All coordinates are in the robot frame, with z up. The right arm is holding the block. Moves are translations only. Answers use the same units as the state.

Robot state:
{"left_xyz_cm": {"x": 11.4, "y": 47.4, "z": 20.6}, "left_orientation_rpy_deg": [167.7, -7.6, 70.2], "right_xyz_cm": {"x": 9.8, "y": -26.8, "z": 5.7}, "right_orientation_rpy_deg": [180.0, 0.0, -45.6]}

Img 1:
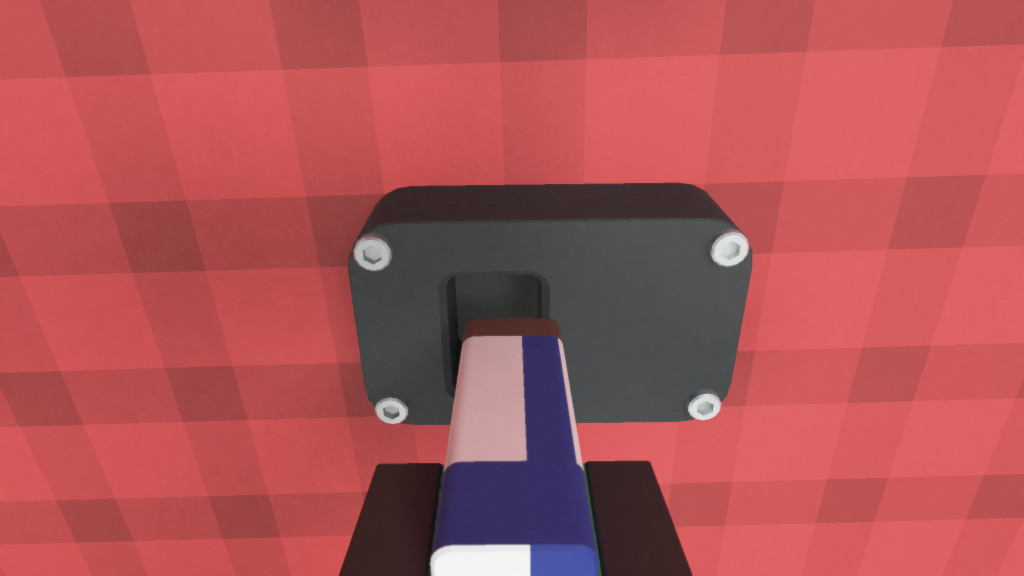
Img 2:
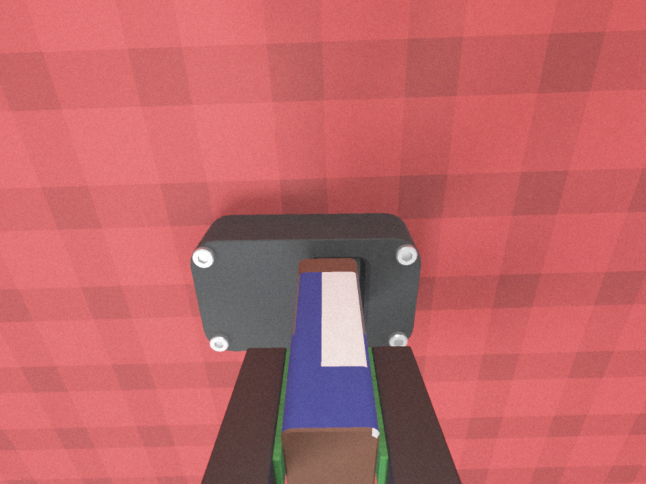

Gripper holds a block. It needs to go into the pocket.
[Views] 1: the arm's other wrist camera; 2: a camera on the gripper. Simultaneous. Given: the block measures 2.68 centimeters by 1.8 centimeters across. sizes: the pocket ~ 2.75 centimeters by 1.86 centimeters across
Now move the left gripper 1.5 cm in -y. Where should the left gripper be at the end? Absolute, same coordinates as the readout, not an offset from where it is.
{"x": 11.4, "y": 45.9, "z": 20.6}
